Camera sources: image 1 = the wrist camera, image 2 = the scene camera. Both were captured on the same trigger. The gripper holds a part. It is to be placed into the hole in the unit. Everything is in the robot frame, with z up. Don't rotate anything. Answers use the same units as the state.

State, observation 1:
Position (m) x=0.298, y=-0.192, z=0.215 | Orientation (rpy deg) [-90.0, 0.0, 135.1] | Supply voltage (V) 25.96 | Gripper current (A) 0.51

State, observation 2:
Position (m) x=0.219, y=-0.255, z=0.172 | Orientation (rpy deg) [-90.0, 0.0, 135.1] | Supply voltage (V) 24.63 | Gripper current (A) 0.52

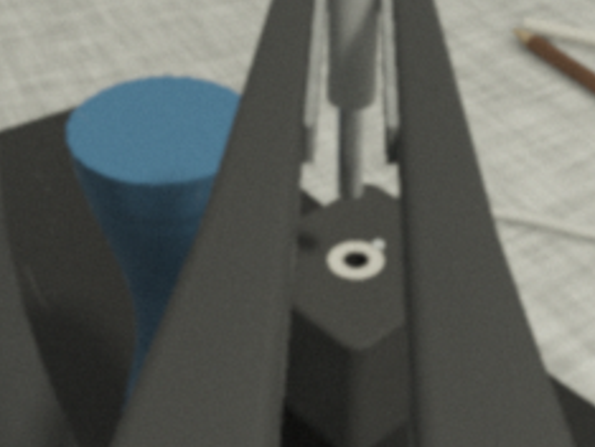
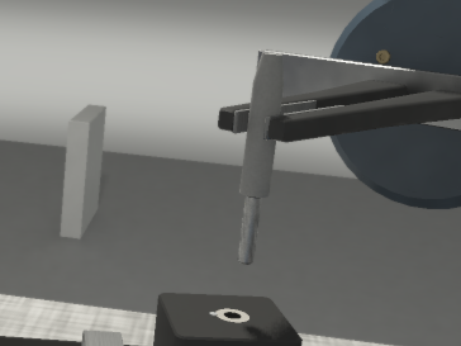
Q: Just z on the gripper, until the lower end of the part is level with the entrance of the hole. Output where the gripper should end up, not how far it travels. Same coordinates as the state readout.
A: x=0.219, y=-0.255, z=0.157

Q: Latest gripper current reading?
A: 0.52 A

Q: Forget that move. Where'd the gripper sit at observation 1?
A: x=0.298, y=-0.192, z=0.215
